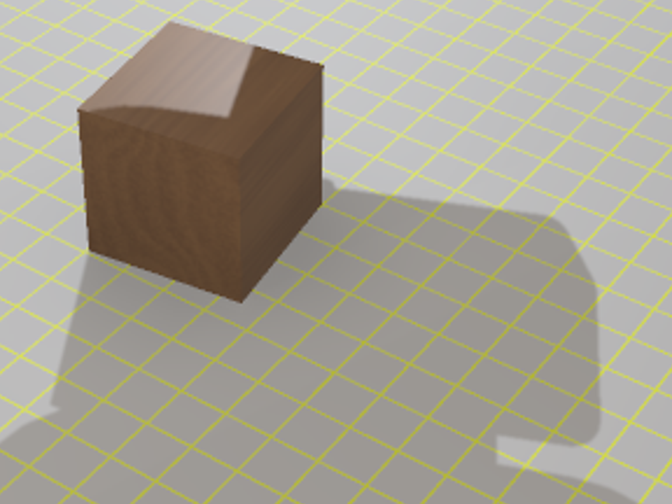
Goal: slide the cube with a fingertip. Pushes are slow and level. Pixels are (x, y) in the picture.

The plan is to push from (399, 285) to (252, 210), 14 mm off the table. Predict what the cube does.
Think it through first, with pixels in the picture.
In the picture, it goes mostly left.
The center of mass is at (204, 158). Projected to the push's height, it's at (205, 185).
The push's line passes through the center of mass.
Pushing left, through the center of mass, slides it with almost no turn.
Answer: It slides along with almost no turn.
